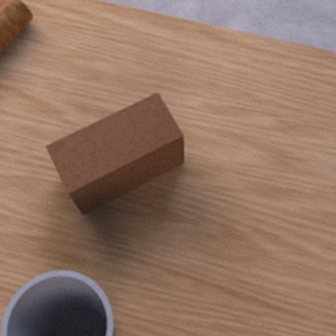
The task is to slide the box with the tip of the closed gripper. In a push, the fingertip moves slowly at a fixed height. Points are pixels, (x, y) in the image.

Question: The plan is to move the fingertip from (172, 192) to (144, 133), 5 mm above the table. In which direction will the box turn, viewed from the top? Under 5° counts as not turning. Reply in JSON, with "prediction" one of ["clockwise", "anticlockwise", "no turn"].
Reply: {"prediction": "anticlockwise"}
